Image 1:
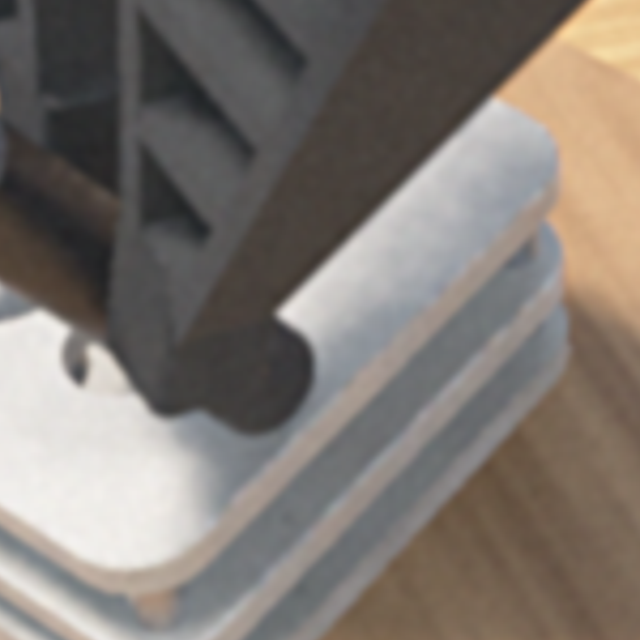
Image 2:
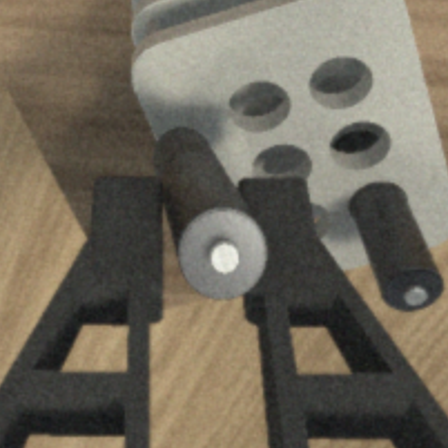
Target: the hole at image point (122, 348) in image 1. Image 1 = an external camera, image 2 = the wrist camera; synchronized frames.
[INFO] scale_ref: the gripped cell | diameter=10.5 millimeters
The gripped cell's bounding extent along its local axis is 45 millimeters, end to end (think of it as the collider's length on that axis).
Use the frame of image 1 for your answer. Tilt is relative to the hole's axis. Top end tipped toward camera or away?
toward
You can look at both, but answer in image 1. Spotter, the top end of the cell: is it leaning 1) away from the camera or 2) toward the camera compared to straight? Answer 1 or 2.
2
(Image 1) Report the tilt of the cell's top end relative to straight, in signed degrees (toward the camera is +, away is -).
+7°
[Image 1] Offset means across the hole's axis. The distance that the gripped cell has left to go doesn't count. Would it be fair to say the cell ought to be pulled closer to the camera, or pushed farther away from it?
pushed
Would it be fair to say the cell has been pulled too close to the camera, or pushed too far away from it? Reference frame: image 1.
pulled
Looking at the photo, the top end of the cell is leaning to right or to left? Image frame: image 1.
left
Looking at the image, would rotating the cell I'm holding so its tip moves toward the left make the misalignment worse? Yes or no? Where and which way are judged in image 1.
No
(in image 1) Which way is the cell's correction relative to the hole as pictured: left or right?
Left
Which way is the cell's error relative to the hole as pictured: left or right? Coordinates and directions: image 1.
Right
